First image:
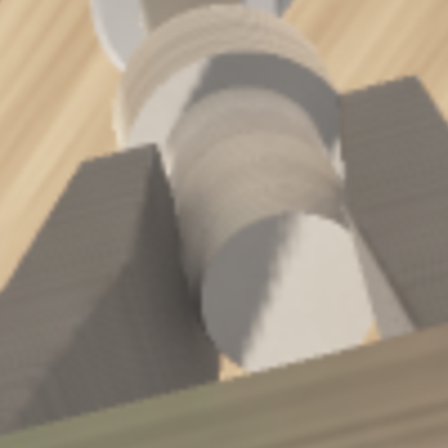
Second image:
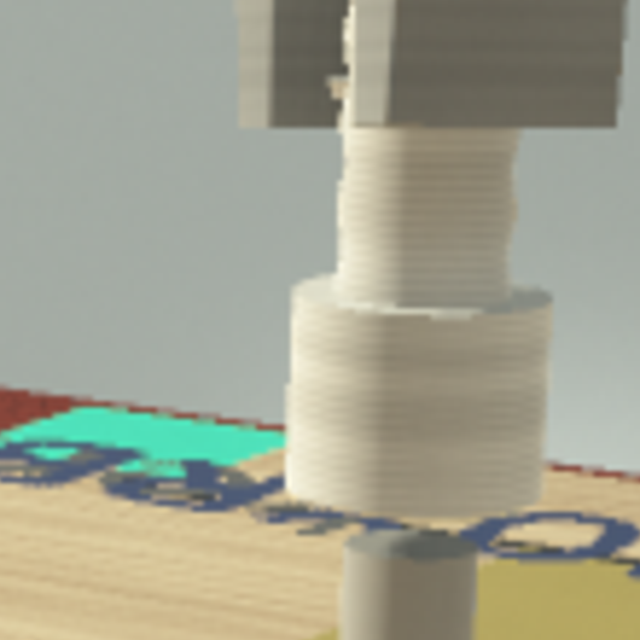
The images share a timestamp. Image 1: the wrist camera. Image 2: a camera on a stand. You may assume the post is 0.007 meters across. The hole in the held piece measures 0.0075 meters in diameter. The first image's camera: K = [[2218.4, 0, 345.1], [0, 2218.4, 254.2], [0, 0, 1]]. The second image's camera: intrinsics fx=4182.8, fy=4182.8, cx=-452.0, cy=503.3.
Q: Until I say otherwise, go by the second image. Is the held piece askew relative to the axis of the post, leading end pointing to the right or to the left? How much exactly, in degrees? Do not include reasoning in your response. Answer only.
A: 0 degrees
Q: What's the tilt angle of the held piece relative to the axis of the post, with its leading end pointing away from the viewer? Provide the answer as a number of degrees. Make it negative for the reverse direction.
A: 0
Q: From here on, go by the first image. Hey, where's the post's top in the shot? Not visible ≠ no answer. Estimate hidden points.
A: [219, 97]
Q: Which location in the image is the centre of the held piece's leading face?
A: [224, 110]
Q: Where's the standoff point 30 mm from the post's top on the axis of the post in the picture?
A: [279, 269]
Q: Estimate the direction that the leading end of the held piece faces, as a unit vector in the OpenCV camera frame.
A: [-0.15, -0.35, 0.93]
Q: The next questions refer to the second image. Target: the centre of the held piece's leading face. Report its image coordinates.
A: [412, 494]
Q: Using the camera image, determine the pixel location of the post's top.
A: [411, 544]
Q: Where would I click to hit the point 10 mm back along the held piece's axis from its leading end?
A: [421, 308]
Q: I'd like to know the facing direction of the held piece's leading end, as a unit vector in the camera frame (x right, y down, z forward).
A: [0.00, 0.98, 0.22]
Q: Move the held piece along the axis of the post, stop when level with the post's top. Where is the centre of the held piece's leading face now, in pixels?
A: [410, 545]
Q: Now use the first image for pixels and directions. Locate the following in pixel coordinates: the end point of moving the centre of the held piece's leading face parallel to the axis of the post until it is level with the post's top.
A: [219, 97]
